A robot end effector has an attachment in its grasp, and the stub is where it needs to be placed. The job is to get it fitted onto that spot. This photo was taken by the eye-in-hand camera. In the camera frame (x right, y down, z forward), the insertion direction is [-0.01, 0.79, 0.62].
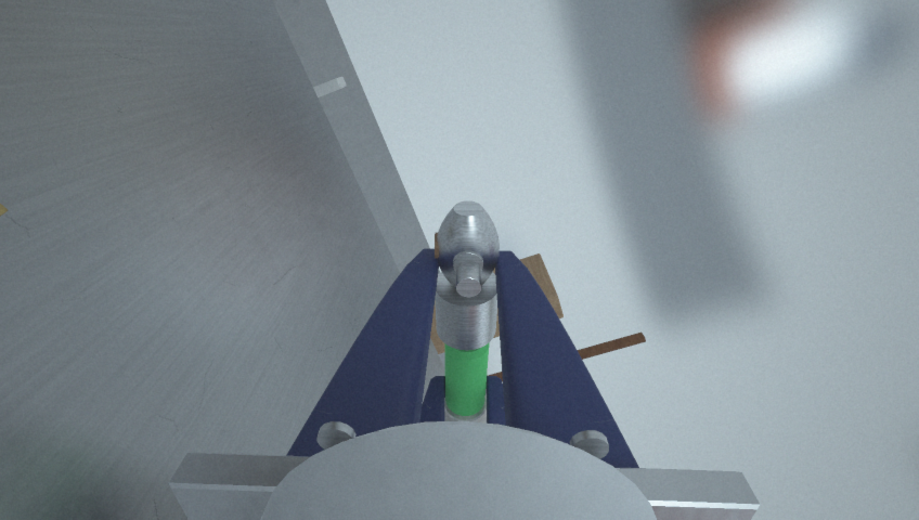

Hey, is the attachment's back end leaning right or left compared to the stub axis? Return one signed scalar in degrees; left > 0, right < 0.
0

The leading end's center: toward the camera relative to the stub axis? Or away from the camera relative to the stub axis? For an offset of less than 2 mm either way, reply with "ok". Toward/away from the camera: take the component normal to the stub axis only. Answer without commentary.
ok

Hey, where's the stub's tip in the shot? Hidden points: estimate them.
(467, 338)

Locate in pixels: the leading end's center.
(466, 327)

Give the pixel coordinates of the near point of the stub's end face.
(466, 352)

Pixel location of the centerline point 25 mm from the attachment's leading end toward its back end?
(466, 275)

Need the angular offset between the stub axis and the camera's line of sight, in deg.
42

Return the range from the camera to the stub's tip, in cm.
16.6 cm

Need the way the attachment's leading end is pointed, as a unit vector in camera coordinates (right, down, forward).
[0.00, 0.79, 0.62]

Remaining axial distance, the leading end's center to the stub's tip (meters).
0.0061 m

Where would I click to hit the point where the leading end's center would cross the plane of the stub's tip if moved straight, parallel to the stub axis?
(465, 338)
